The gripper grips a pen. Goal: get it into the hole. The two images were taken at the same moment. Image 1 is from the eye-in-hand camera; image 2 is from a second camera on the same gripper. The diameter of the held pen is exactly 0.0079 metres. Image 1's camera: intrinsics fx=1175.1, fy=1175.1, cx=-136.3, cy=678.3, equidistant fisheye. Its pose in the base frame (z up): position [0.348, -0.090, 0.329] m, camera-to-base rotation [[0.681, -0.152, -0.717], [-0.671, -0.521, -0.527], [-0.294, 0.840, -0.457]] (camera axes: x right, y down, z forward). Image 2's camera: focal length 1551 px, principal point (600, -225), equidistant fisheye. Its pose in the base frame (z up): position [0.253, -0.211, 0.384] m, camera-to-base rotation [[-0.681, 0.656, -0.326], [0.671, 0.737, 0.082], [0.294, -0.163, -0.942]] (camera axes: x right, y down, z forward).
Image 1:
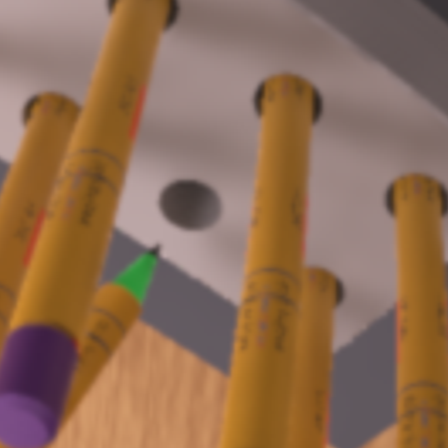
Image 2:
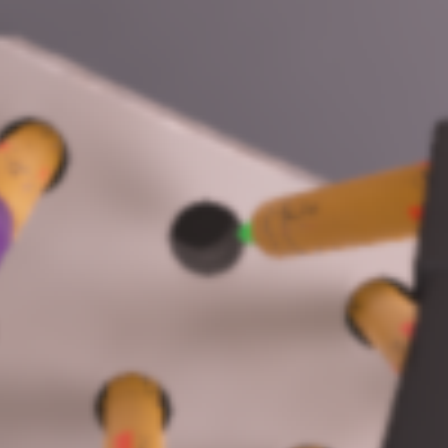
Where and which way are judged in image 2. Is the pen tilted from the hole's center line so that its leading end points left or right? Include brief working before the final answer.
Leading end at (238, 235)
50 mm back along its center line: (402, 204)
If it were straight, that would be at (270, 295)
The difference has a component of 136.5 px right
At about 9.34 px/mm, that's 136.5 / 9.34 = 14.6 mm
Its back end leans asin(14.6 / 50) = 17° that way, so its leading end points left
Final answer: left
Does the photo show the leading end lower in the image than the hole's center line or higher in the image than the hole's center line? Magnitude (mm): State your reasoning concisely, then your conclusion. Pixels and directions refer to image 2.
Leading end at (238, 235), hole at (207, 238)
Gap along the axis ≈ 10.8 mm
Pushed straight in, it lands at (233, 226)
Its miss has a component of 12.6 px up in the image
Scale that way ≈ 6.89 px/mm
Offset = 12.6 / 6.89 = 1.8 mm
Final answer: 1.8 mm higher
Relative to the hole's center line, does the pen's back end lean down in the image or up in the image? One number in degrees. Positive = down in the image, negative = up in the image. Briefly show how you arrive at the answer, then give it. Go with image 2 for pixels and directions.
Leading end at (238, 235)
50 mm back along its center line: (402, 204)
If it were straight, that would be at (270, 295)
The difference has a component of 87.1 px up in the image
At about 9.23 px/mm, that's 87.1 / 9.23 = 9.4 mm
Its back end leans asin(9.4 / 50) = 11° that way, so its leading end points down in the image
Final answer: -11
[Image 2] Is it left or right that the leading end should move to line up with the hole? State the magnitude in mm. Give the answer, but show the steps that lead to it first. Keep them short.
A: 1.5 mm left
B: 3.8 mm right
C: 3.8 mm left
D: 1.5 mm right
Leading end at (238, 235), hole at (207, 238)
Gap along the axis ≈ 10.8 mm
Pushed straight in, it lands at (233, 226)
Its miss has a component of 26.3 px right
Scale that way ≈ 6.96 px/mm
Offset = 26.3 / 6.96 = 3.8 mm
Final answer: C
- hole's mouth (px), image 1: (190, 205)
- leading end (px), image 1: (159, 245)
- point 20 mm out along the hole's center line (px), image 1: (177, 276)
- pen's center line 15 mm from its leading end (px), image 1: (118, 304)
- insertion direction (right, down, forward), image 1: [0.29, -0.84, 0.46]
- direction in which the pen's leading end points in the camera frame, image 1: [0.55, -0.80, 0.22]
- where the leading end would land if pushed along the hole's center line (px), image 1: (167, 208)
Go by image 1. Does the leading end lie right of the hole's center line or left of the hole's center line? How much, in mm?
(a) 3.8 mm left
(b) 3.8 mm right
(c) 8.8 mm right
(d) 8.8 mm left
a
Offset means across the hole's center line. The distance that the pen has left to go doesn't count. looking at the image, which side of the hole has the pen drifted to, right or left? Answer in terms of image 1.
left
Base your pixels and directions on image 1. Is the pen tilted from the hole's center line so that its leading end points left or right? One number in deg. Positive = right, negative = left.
+17
